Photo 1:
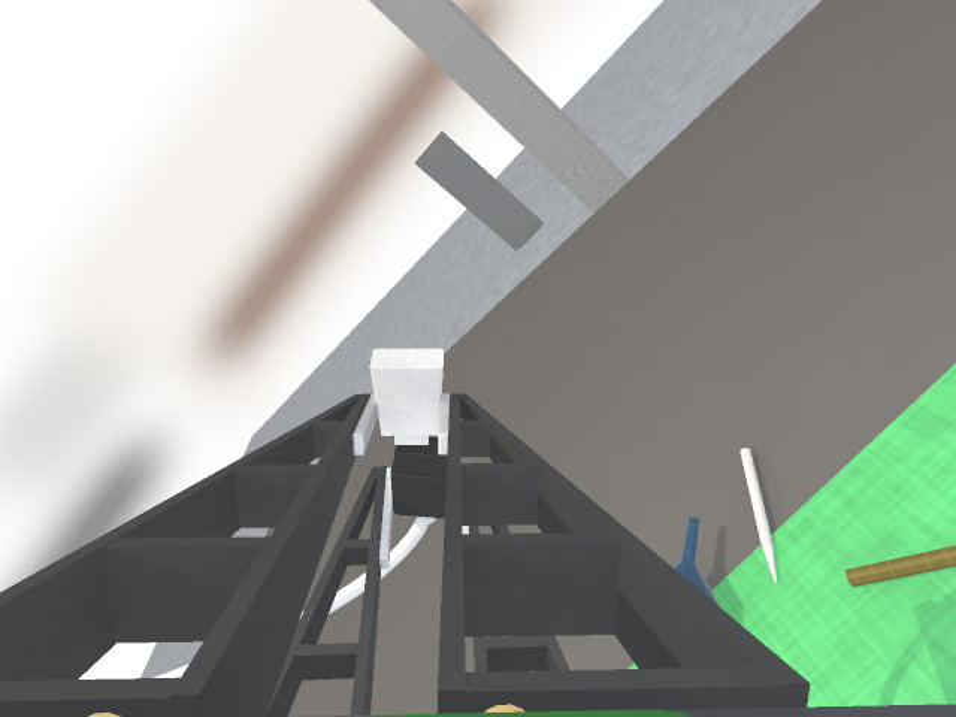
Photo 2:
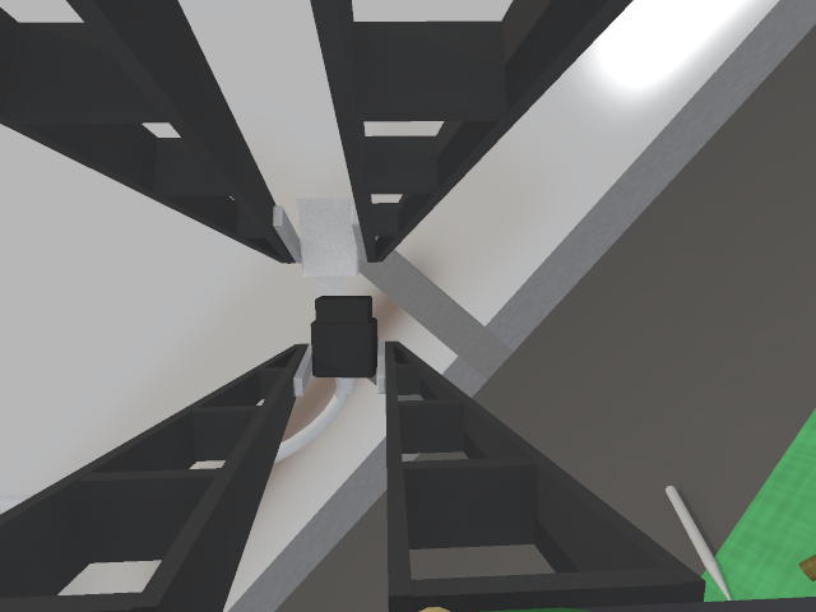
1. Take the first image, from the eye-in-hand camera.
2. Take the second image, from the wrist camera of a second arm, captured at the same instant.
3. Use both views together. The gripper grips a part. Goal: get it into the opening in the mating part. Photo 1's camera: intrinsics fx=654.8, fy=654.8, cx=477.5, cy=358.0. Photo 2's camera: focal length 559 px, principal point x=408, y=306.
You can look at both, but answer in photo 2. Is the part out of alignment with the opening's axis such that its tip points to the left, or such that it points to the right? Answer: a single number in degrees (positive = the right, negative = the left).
0.1
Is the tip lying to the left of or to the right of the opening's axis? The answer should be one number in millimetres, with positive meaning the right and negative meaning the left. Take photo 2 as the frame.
-4
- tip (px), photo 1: x=412, y=442
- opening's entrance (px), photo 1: x=424, y=445
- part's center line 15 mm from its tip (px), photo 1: x=409, y=401
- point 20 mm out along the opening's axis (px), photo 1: x=422, y=388
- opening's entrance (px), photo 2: x=344, y=297
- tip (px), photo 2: x=332, y=294
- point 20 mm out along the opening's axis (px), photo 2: x=342, y=231
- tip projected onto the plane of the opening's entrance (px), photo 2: x=332, y=297
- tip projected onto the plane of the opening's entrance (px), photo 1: x=412, y=444
